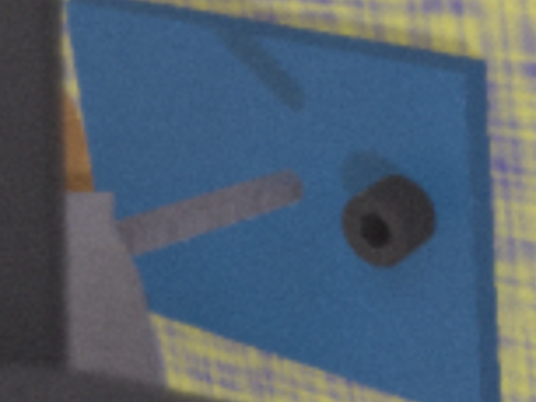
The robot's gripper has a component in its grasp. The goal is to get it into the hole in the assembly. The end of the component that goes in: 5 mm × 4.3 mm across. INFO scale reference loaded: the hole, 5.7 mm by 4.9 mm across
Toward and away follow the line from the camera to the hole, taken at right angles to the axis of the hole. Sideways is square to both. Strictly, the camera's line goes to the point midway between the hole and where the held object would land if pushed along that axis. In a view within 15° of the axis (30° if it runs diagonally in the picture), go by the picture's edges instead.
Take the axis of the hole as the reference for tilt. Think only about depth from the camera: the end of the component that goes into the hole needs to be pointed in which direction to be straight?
Toward the camera
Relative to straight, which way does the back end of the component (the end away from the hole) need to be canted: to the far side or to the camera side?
Far side
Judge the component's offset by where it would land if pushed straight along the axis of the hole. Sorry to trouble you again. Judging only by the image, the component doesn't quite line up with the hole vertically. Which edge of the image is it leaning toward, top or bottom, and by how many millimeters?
Top, 10.9 mm
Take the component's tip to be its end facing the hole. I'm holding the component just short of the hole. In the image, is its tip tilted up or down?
Down
